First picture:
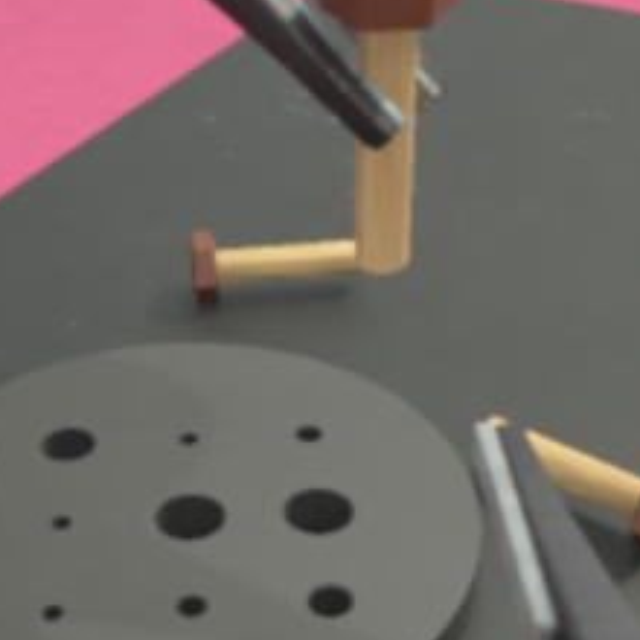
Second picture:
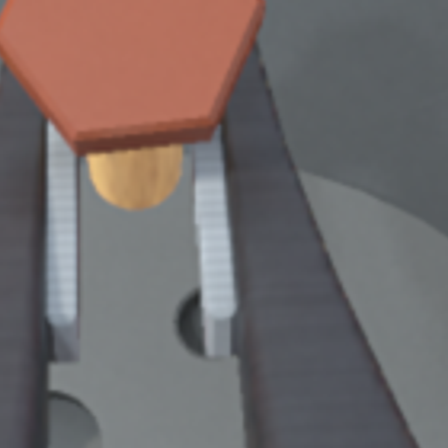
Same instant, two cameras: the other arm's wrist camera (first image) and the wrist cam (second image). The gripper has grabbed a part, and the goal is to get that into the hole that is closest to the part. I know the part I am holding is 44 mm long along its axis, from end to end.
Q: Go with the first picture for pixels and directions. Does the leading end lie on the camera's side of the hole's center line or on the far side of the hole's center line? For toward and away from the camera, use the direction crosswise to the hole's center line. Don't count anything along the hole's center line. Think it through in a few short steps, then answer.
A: Leading end at (381, 259), hole at (329, 600)
Gap along the axis ≈ 69.8 mm
Pushed straight in, it lands at (365, 588)
Its miss has a component of 13.1 px away from the camera
Scale that way ≈ 3.68 px/mm
Offset = 13.1 / 3.68 = 3.6 mm
Answer: far side
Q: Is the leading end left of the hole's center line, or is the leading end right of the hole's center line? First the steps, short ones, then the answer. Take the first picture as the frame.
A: Leading end at (381, 259), hole at (329, 600)
Gap along the axis ≈ 69.8 mm
Pushed straight in, it lands at (365, 588)
Its miss has a component of 35.1 px right
Scale that way ≈ 5.34 px/mm
Offset = 35.1 / 5.34 = 6.6 mm
Answer: right
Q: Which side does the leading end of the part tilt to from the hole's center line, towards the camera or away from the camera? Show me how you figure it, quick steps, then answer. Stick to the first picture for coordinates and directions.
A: Leading end at (381, 259)
30 mm back along its center line: (386, 70)
If it were straight, that would be at (390, 67)
The difference has a component of 2.7 px towards the camera
At about 2.88 px/mm, that's 2.7 / 2.88 = 0.9 mm
Its upper end leans asin(0.9 / 30) = 2° that way, so its leading end points away from the camera
Answer: away
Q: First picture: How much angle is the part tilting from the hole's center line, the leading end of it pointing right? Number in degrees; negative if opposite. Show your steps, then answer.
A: Leading end at (381, 259)
30 mm back along its center line: (386, 70)
If it were straight, that would be at (390, 67)
The difference has a component of 3.7 px left
At about 7.21 px/mm, that's 3.7 / 7.21 = 0.5 mm
Its upper end leans asin(0.5 / 30) = 1° that way, so its leading end points right
Answer: 1
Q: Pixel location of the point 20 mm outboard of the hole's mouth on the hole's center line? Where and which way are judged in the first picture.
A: (331, 518)
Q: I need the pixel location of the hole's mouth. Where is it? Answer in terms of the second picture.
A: (211, 322)
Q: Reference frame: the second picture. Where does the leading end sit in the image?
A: (135, 164)
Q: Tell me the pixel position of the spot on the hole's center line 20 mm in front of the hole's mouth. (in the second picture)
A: (210, 296)
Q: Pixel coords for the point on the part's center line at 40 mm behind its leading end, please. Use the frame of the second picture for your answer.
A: (130, 34)
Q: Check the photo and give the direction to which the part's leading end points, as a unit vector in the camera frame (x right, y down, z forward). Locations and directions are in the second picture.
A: [-0.01, 0.22, 0.98]
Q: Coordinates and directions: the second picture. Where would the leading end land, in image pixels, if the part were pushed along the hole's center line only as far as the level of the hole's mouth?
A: (160, 291)
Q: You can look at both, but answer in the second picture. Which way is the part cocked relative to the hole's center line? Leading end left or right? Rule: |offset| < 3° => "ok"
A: ok
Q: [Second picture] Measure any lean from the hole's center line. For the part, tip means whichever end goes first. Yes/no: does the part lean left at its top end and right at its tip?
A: no
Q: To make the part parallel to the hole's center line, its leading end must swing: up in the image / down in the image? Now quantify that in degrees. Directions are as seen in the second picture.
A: 0°
